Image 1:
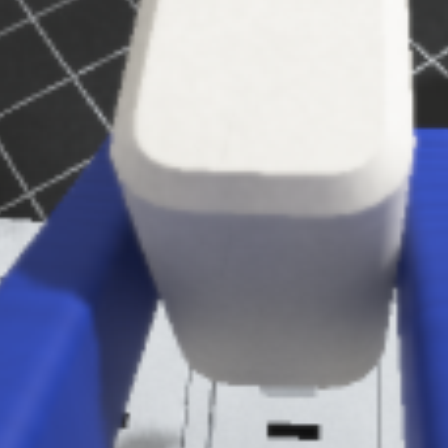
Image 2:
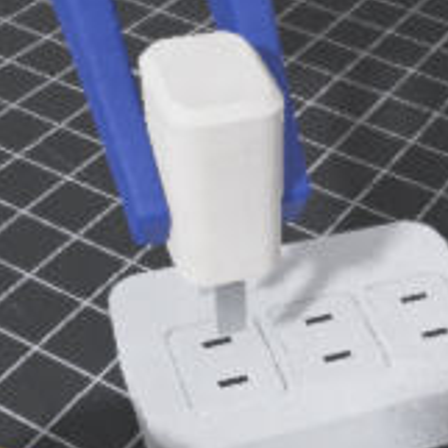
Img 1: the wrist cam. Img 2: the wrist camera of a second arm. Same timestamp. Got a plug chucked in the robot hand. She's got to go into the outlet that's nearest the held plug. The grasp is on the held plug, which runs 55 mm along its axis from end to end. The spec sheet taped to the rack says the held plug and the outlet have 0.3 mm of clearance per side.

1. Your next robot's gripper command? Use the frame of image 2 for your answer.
It's lined up and straight, so push it straight in.

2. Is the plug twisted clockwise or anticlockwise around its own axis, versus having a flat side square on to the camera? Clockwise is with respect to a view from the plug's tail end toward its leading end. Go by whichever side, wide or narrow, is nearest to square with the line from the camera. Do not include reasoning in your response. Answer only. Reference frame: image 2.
anticlockwise

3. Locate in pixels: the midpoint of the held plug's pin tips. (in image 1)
(291, 343)

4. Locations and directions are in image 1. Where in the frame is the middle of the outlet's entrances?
(295, 387)

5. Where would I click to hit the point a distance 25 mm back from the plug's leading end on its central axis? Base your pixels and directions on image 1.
(282, 247)

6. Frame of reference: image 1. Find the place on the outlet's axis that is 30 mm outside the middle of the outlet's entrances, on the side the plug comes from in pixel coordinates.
(286, 296)

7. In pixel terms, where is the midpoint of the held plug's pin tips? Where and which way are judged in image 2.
(222, 312)

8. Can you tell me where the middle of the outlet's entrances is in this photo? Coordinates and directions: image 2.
(225, 361)

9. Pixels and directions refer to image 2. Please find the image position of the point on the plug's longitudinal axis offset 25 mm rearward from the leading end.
(217, 218)

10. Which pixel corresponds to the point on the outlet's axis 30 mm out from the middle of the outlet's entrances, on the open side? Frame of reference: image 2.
(219, 261)

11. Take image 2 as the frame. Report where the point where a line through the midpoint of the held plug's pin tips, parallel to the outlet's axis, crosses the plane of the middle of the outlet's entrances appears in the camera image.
(225, 362)

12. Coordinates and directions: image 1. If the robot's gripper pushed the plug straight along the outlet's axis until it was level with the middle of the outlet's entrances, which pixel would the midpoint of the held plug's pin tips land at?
(295, 385)
